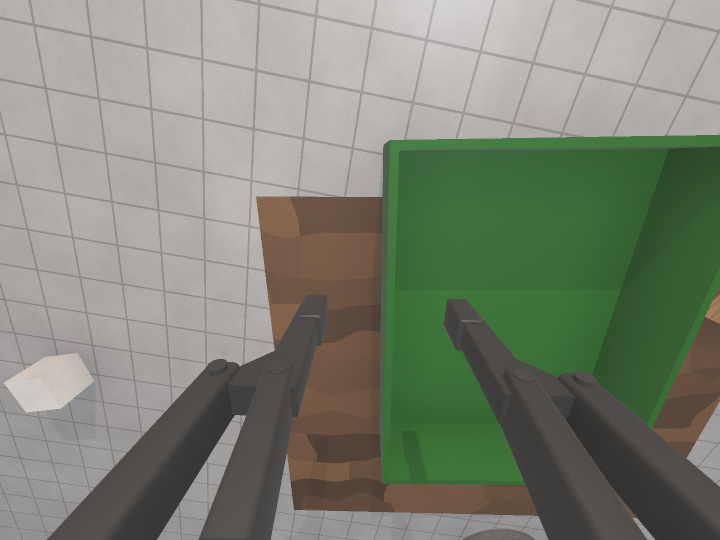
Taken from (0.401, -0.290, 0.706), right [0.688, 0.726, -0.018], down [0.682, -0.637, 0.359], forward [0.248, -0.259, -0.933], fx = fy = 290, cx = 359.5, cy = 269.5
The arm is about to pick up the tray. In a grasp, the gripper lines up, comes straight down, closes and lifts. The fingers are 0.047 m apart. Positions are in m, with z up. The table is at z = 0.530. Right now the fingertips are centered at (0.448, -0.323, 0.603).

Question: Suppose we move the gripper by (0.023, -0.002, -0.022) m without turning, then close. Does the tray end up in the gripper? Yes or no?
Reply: No

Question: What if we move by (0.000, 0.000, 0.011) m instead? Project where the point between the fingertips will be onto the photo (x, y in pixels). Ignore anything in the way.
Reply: (388, 325)

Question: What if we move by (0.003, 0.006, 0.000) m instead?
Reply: (402, 306)

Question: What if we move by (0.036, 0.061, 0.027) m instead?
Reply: (632, 307)
